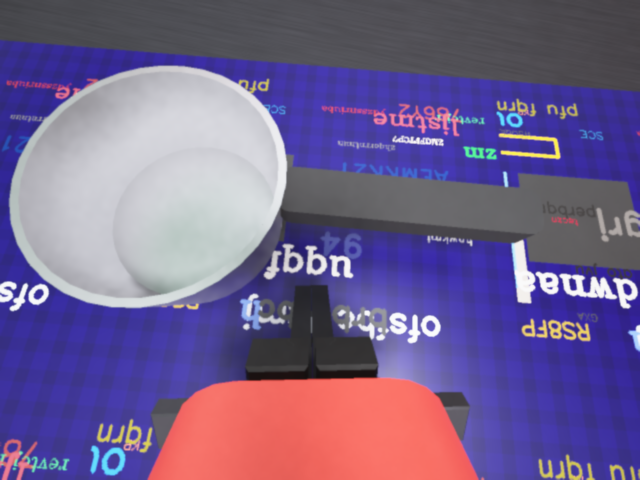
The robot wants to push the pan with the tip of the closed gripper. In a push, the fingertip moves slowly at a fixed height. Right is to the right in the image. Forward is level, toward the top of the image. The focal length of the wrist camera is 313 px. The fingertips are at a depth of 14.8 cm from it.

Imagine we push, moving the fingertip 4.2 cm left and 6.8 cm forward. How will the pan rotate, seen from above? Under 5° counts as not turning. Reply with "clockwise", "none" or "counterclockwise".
counterclockwise

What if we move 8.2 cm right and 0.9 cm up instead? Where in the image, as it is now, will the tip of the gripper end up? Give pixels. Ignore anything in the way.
[493, 300]

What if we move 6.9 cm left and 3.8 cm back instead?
[151, 391]

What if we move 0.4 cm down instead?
[311, 303]
